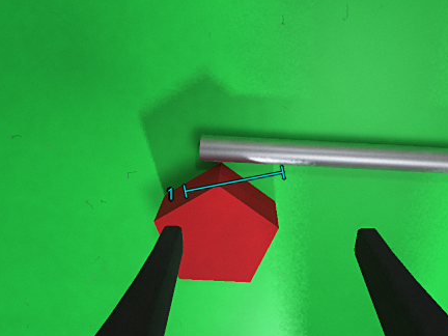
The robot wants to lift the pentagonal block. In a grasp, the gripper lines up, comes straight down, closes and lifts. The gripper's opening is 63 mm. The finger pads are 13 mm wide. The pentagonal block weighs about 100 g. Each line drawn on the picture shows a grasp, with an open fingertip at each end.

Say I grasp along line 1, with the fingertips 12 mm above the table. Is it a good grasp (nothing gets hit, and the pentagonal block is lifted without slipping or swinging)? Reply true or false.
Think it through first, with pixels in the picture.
Open fingertips: (185, 191) and (282, 172)
Way in: a finger hits the pentagonal block at (174, 214).
Answer: false
